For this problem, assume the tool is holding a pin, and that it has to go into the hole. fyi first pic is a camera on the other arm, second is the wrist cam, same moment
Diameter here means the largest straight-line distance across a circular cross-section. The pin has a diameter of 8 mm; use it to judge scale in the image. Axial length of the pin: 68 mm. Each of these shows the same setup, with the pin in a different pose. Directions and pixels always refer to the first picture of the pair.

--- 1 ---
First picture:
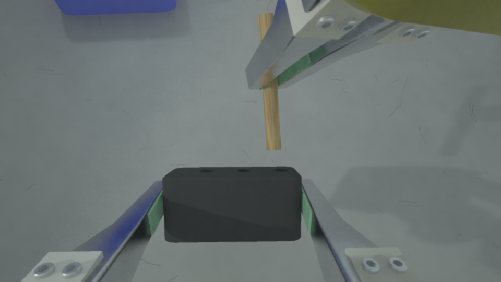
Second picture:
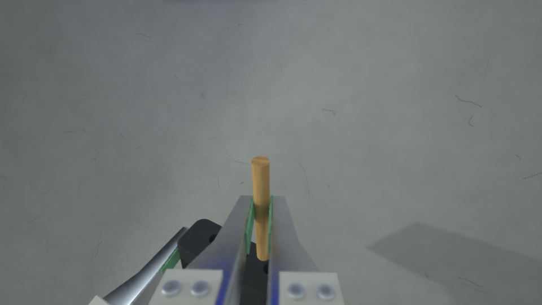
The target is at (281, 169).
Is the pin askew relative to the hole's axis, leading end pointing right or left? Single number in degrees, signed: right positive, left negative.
3.3

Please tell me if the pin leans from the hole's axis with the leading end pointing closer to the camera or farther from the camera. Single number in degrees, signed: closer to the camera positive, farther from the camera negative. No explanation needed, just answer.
-2.2
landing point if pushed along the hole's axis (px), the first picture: (273, 170)
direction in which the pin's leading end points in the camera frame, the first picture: [0.07, 0.99, 0.12]
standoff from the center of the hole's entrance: 11 mm

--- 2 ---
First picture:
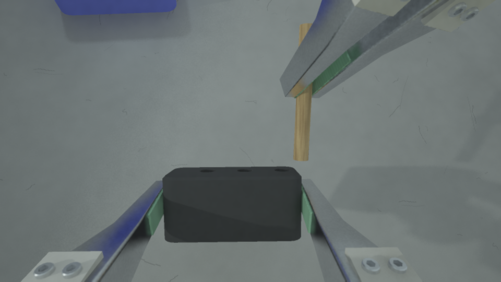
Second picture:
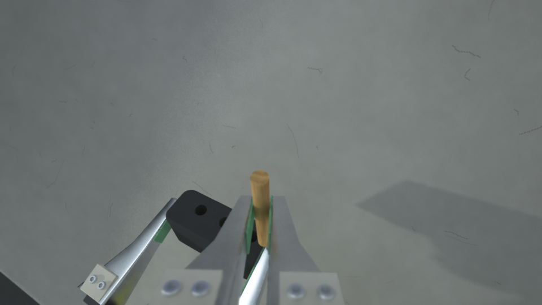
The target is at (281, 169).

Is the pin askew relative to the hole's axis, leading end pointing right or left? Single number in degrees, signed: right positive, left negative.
-2.2

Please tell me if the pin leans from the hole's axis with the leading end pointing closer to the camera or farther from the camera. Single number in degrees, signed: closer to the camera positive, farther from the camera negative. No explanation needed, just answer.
-2.8
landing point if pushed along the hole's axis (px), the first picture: (300, 169)
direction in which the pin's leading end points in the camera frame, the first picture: [-0.02, 0.99, 0.14]
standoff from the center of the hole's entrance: 6 mm

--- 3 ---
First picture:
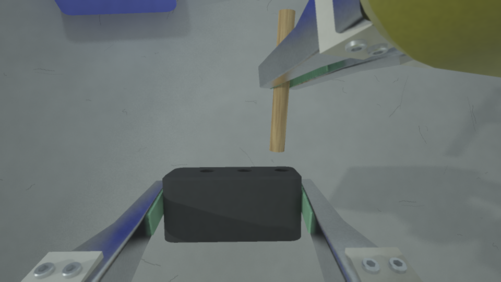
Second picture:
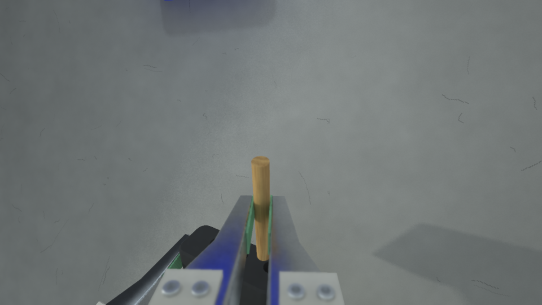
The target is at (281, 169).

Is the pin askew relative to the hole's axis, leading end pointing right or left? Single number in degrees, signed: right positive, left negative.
-4.1

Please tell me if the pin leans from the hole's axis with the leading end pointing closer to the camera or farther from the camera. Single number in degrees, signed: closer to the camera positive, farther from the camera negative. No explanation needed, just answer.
-6.0
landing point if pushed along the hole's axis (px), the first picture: (276, 170)
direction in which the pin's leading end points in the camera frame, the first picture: [-0.05, 0.98, 0.20]
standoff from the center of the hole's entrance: 11 mm

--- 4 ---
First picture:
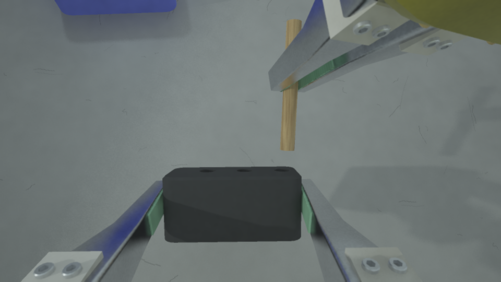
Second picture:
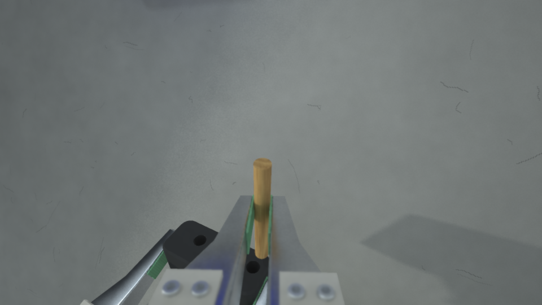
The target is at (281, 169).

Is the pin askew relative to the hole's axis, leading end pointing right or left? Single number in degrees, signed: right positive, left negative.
-2.8

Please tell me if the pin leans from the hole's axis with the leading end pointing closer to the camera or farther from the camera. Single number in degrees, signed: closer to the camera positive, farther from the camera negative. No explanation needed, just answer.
-0.8
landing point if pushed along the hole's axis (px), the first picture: (287, 168)
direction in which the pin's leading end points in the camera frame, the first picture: [-0.04, 0.99, 0.11]
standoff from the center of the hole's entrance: 10 mm

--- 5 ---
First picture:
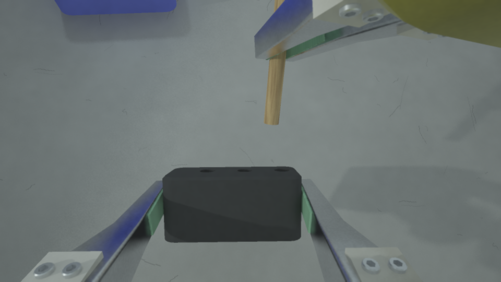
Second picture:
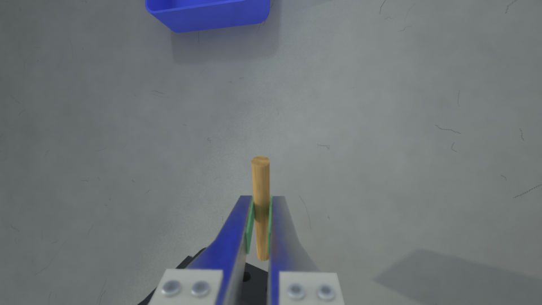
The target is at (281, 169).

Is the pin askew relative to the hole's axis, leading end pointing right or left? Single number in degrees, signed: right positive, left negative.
-5.8

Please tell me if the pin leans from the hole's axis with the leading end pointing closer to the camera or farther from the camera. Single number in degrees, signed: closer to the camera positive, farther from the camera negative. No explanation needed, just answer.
-10.8
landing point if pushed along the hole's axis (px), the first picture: (271, 170)
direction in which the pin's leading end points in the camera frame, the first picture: [-0.07, 0.96, 0.28]
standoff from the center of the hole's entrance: 25 mm
